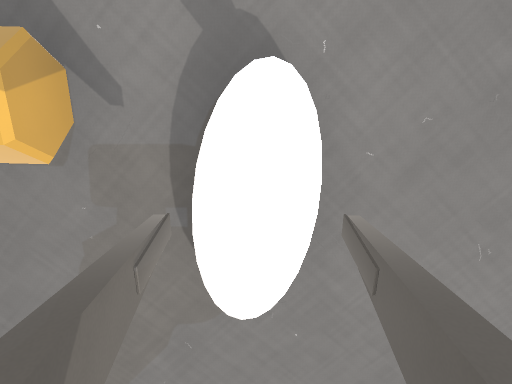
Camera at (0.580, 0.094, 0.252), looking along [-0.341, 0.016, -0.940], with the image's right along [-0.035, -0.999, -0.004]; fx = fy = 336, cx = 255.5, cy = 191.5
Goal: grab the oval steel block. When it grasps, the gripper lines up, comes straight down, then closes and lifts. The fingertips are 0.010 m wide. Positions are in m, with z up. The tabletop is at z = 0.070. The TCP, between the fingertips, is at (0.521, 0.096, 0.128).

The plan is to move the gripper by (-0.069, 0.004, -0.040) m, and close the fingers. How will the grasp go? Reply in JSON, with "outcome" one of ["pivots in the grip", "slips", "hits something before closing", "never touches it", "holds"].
{"outcome": "slips"}
